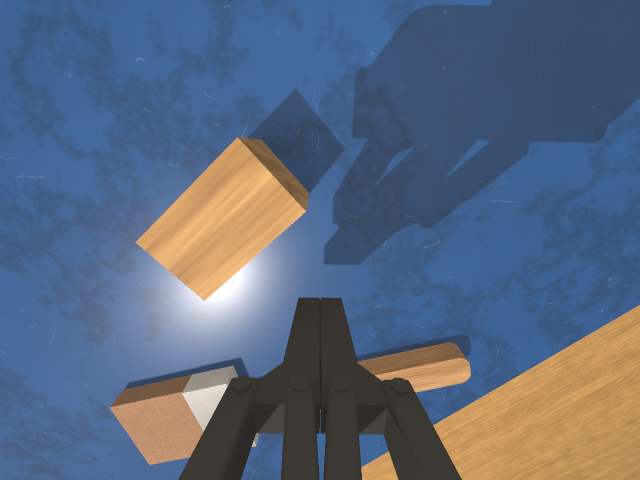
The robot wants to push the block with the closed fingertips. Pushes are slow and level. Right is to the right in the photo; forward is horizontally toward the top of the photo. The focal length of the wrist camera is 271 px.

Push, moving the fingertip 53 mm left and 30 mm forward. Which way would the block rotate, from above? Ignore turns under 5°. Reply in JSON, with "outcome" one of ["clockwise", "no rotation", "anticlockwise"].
{"outcome": "clockwise"}
